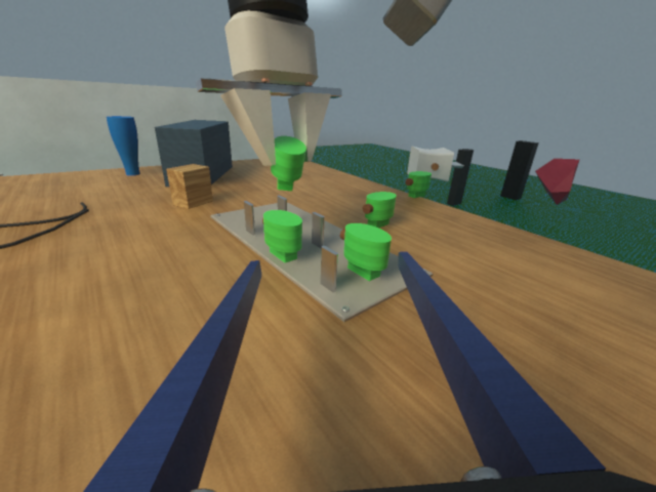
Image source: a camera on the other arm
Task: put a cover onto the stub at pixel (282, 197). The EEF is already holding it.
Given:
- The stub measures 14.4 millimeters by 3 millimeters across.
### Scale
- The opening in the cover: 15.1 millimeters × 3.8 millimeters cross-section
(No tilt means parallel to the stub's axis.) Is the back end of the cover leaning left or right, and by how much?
Right, 8°
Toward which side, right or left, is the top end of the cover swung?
right
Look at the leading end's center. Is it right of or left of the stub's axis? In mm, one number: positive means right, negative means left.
2.4
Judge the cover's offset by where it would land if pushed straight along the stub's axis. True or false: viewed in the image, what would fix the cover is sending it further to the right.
False
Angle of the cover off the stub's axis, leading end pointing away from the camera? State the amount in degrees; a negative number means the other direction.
12
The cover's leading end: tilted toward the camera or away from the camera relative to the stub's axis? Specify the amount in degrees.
away, 12 degrees
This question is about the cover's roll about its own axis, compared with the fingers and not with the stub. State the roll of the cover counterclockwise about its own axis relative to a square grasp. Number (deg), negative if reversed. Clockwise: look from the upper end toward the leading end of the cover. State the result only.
-30
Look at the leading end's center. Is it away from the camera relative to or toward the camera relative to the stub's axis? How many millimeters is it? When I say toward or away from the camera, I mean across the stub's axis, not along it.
Can't tell exactly from this view: somewhere between 49.0 mm toward and 36.0 mm toward. A closer look or another angle would help.
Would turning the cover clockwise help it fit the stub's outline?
No.
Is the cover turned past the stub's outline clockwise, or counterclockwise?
clockwise
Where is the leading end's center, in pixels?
(284, 183)
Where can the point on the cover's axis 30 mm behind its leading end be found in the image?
(289, 146)
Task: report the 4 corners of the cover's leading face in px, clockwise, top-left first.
(277, 176), (291, 178), (292, 191), (277, 189)
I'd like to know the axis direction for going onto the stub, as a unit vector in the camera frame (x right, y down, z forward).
[-0.05, 0.90, 0.43]
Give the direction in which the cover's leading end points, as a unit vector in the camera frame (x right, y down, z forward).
[-0.21, 0.79, 0.57]
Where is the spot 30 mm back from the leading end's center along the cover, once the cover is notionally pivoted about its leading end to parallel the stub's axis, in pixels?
(283, 143)
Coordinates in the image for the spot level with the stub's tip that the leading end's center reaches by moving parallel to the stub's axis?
(285, 211)
